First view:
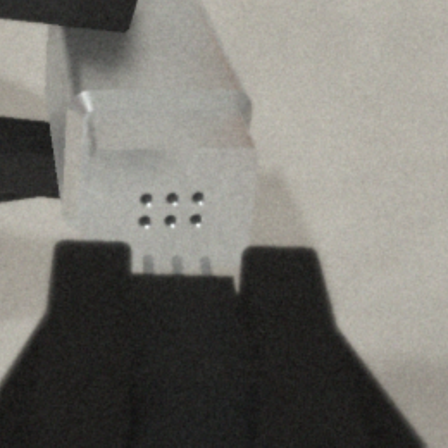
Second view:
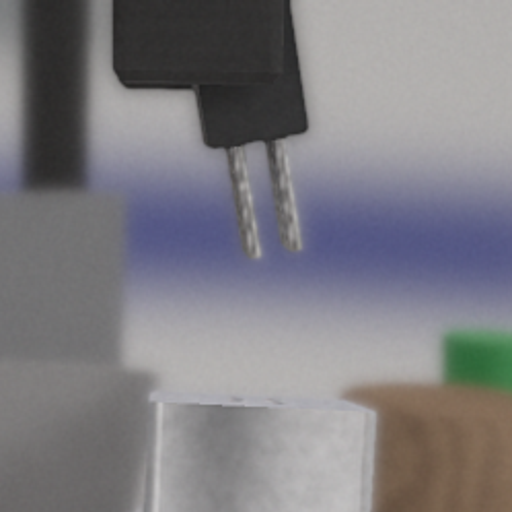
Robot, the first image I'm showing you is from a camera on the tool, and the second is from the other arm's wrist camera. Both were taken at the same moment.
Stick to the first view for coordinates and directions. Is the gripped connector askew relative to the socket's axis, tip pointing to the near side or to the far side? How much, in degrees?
far side, 15°
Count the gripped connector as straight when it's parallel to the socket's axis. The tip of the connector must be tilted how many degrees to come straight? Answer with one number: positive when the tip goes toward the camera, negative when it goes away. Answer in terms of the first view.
+15°
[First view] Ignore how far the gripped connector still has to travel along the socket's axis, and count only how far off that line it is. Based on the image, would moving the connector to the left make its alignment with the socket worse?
Yes
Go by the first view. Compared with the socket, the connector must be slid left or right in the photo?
Right
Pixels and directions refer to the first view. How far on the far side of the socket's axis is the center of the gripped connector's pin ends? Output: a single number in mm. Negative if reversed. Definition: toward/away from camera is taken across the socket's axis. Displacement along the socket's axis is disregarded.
0.1
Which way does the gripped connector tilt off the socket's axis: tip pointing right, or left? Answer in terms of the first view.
right
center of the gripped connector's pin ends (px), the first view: (176, 273)
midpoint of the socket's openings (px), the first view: (171, 210)
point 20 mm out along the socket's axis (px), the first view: (212, 347)
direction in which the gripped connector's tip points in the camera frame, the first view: [-0.06, -0.20, 0.98]
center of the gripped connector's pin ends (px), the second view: (271, 251)
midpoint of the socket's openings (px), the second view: (255, 399)
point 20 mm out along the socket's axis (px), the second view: (270, 81)
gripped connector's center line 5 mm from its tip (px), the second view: (258, 170)
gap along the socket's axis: 9.4 mm
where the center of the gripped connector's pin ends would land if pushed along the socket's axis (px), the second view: (264, 401)
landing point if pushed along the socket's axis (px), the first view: (159, 215)
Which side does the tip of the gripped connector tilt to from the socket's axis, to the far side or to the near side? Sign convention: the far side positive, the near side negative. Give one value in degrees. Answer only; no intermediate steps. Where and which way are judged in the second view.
9
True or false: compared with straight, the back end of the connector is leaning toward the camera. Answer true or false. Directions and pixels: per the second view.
true
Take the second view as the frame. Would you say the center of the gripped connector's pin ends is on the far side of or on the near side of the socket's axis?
near side
